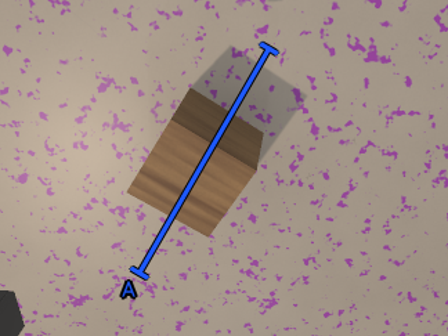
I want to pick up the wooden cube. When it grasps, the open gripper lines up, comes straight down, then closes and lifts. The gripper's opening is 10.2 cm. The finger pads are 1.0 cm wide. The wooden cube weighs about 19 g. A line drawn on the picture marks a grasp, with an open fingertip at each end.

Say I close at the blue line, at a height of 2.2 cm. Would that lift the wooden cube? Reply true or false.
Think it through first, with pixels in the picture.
Open fingertips: (139, 273) and (268, 48)
Way in: clear.
The fingers overlap it by 0.9 cm from their tips.
Width at the pads: 3.1 cm
Once gripped, the pads press on it head-on.
Weight: about 19 g
Center of mass: (199, 160), 0.1 cm horizontally from the middle of where it's gripped
The pads can hold that.
Answer: true
